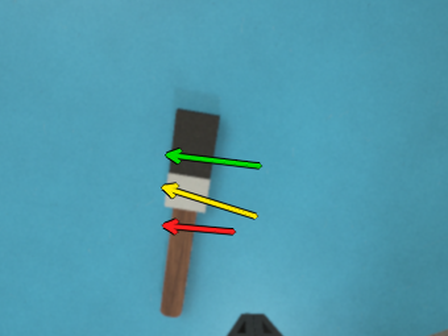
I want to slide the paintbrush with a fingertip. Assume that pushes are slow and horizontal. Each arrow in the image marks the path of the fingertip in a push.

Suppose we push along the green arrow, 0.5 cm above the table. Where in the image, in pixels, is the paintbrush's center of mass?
[185, 211]

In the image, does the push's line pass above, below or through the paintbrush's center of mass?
Above it

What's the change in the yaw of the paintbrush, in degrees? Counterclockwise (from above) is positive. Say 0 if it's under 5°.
24
